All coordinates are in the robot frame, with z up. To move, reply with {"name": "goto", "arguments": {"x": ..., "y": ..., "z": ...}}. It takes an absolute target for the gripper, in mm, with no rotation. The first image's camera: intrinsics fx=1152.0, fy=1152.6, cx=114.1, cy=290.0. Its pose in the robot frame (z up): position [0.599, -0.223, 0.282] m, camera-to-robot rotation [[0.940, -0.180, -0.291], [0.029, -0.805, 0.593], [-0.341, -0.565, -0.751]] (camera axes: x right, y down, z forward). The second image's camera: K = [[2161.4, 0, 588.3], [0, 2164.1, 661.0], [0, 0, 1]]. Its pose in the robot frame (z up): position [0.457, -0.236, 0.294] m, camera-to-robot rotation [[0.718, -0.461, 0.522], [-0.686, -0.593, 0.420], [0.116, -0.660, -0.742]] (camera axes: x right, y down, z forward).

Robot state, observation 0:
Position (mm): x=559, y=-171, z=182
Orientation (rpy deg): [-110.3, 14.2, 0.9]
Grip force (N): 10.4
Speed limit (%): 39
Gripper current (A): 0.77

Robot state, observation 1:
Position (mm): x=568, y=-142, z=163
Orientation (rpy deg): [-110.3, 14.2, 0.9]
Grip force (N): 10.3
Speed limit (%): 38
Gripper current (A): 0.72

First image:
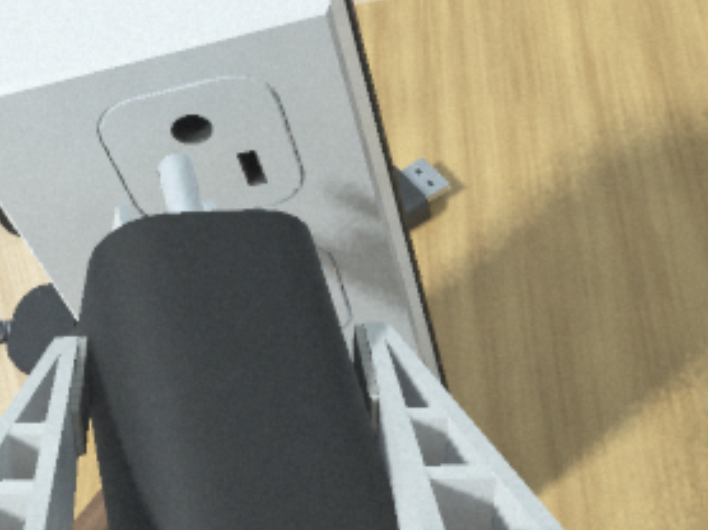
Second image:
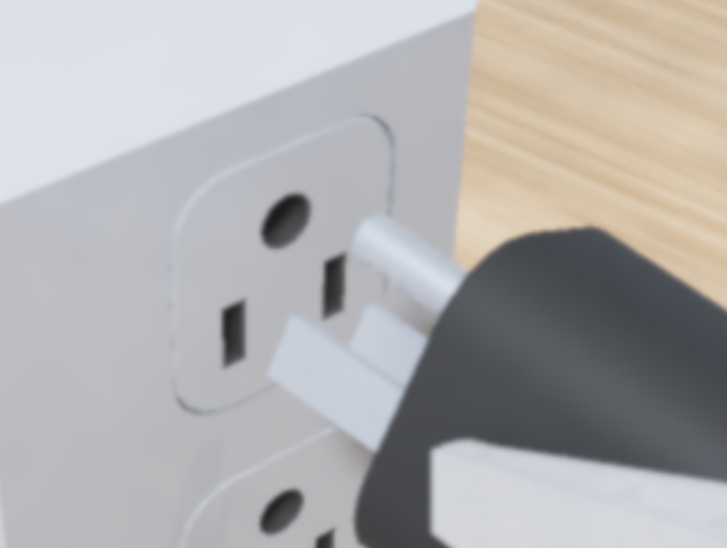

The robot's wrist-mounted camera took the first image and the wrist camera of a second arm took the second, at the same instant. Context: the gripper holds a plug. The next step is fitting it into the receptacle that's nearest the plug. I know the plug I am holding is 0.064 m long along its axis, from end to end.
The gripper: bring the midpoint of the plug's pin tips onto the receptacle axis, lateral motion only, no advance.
{"name": "goto", "arguments": {"x": 571, "y": -142, "z": 156}}
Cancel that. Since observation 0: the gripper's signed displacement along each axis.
x=9, y=29, z=-19
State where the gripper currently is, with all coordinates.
x=568, y=-142, z=163
